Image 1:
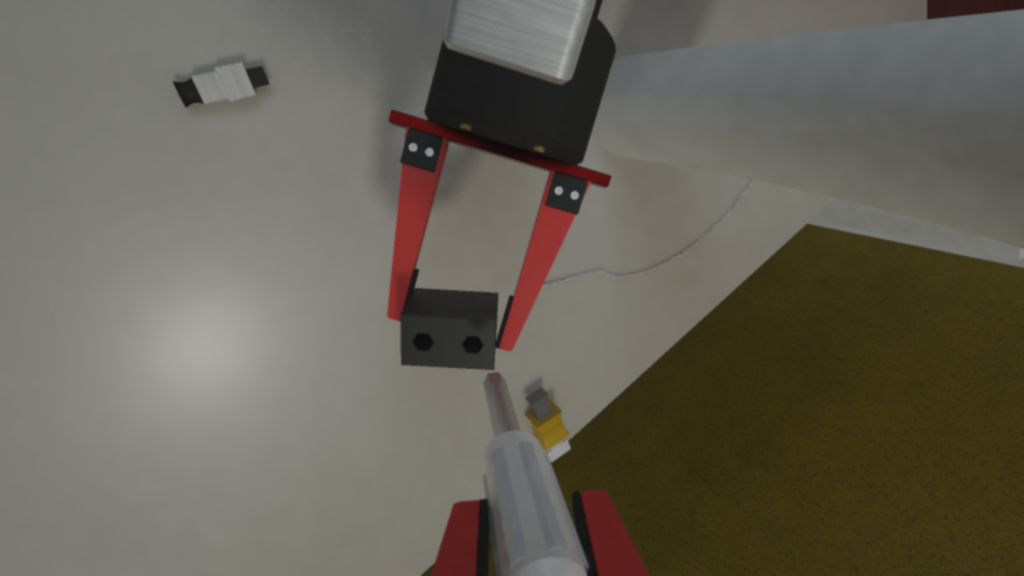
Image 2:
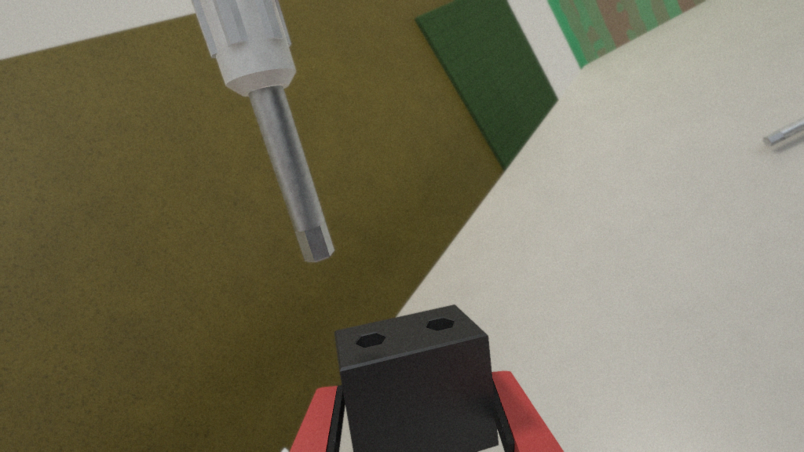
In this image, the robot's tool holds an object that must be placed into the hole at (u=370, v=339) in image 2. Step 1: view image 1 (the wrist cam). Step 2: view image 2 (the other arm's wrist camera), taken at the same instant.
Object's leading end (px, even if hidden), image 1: [494, 380]
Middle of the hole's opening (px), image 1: [472, 345]
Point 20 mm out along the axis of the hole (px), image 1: [469, 365]
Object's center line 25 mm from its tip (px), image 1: [502, 412]
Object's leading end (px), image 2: [320, 257]
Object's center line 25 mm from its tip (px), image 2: [293, 176]
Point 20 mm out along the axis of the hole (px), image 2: [361, 278]
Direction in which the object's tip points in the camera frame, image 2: [0.24, 0.94, 0.25]
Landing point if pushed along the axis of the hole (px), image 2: [335, 344]
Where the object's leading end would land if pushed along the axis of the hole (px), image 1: [495, 350]
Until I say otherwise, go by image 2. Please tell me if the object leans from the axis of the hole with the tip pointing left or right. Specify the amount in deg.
8 deg right
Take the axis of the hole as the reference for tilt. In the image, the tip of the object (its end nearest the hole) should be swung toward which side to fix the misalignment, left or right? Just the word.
left
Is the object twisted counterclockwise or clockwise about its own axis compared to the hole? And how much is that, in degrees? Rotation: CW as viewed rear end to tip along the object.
8 deg counterclockwise
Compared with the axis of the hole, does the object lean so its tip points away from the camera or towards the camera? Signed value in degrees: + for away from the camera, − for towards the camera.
3
